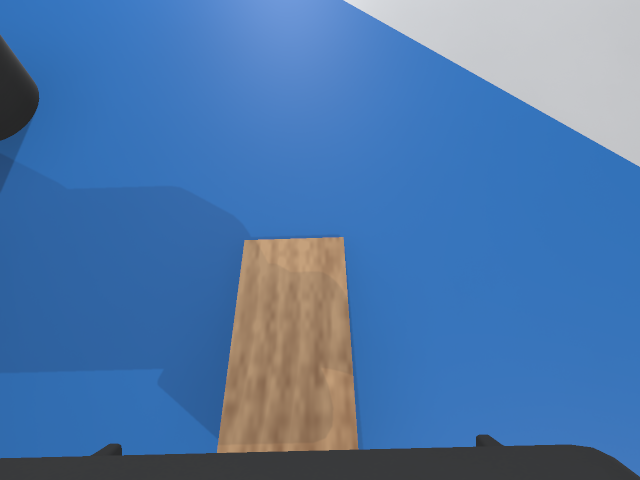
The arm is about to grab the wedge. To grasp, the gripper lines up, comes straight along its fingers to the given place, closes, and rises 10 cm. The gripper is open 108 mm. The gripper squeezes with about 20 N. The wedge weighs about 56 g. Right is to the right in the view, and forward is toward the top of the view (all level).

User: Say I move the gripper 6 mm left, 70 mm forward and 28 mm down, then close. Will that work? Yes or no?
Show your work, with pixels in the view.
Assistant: Open fingertips: [162, 259] and [420, 252]
Their height above the table: 22 mm
Way in: clear.
Between the pads: nothing. They close 14 mm short of it.
Answer: No

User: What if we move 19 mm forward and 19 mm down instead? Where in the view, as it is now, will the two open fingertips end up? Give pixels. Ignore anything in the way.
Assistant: [152, 388] and [453, 380]

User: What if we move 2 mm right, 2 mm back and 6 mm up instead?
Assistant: [119, 461] and [491, 452]

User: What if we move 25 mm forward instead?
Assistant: [133, 365] and [466, 356]
